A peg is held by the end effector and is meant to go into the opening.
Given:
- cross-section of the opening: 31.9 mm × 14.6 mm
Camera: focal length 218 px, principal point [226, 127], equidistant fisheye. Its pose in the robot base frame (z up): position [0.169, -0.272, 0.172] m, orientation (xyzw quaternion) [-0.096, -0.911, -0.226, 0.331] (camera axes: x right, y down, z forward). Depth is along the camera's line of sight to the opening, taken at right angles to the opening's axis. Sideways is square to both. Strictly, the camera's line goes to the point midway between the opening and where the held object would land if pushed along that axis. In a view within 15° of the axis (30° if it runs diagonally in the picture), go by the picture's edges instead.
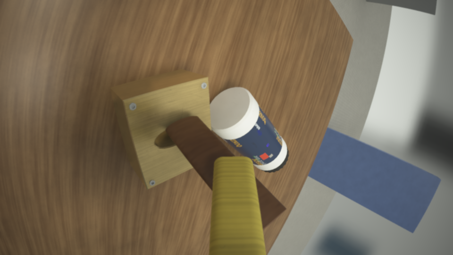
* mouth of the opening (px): [174, 136]
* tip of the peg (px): [182, 123]
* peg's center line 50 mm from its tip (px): [226, 174]
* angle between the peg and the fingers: 43°
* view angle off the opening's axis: 37°
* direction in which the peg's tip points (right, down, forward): [-0.62, -0.61, 0.49]
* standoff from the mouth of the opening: 5.3 mm
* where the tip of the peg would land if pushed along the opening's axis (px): [178, 121]
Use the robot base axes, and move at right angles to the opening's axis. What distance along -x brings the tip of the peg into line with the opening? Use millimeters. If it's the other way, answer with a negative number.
-5.6
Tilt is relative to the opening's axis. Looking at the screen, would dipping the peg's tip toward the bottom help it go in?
Yes
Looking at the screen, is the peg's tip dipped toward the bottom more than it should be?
No
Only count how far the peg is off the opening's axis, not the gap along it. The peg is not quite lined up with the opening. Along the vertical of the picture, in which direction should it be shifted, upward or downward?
Downward
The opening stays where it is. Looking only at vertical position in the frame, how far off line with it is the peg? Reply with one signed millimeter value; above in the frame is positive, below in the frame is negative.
+10.9 mm
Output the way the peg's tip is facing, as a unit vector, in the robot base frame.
[0.00, -0.32, -0.95]
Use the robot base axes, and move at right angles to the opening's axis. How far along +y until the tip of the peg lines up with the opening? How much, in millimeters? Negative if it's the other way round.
10.4
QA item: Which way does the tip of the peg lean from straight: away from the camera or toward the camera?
The tip leans 15° toward the camera.
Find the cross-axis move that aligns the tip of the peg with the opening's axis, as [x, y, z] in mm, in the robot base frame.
[5.6, 10.4, 0.0]
